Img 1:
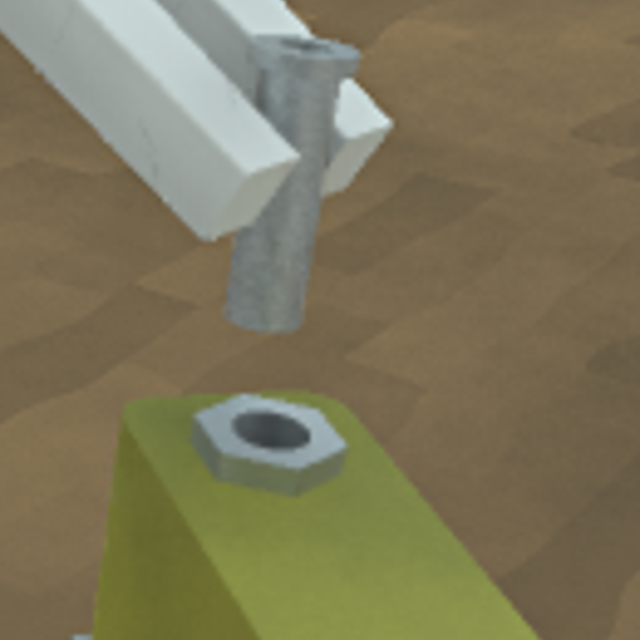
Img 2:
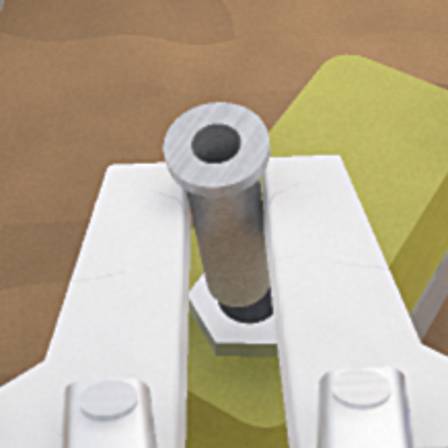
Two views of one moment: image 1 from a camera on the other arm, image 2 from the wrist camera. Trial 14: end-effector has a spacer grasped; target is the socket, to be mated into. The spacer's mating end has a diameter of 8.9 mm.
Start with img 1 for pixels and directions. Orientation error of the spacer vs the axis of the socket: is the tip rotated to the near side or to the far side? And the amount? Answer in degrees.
6° to the near side

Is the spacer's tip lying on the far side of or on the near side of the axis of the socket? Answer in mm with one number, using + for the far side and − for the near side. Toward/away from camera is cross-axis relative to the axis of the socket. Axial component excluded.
3.8
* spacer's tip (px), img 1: (262,319)
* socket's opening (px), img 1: (270,430)
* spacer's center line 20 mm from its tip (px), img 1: (289,144)
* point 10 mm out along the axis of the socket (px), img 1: (285,352)
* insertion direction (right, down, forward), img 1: [-0.12, 0.82, 0.56]
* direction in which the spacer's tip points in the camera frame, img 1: [-0.12, 0.88, 0.47]
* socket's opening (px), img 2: (248,296)
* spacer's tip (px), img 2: (238,277)
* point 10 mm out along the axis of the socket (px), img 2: (248,256)
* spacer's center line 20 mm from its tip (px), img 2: (224,194)
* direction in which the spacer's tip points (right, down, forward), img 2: [0.10, 0.64, 0.76]
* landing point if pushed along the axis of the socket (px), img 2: (239,324)
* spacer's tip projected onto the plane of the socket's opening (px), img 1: (246,411)

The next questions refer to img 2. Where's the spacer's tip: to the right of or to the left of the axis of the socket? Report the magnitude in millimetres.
1.4 mm left
